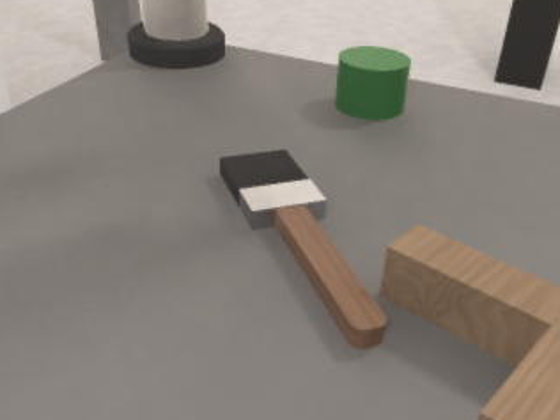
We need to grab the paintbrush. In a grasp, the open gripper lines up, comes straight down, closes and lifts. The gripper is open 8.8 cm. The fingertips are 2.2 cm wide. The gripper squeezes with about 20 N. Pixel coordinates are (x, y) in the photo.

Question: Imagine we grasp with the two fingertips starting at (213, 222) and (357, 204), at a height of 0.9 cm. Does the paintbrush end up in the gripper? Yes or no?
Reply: Yes
